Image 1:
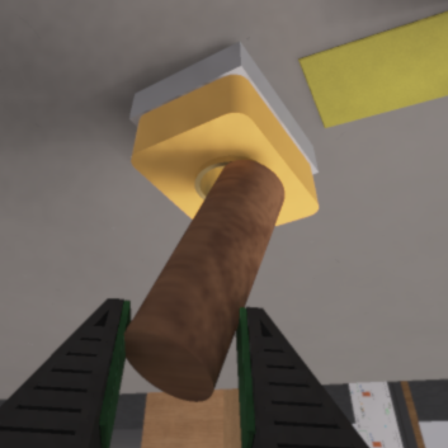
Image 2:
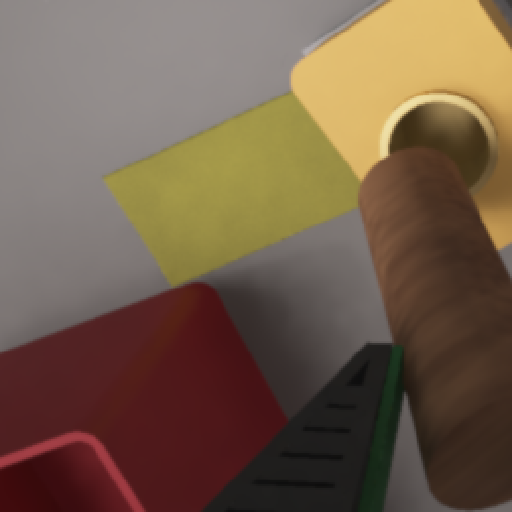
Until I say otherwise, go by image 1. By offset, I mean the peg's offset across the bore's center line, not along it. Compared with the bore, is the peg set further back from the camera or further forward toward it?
Further forward

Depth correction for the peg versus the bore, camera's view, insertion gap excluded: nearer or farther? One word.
farther

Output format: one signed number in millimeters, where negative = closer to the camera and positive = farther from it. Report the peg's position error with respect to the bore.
-7

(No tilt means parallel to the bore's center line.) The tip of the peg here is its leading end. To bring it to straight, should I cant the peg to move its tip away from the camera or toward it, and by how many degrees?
Tip toward the camera, 13°

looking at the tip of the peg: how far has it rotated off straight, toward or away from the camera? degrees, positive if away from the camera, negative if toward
+13°

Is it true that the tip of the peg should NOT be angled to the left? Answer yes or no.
no

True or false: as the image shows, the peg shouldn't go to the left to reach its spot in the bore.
False

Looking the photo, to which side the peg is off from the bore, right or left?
Right

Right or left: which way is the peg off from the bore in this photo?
It's off to the right.
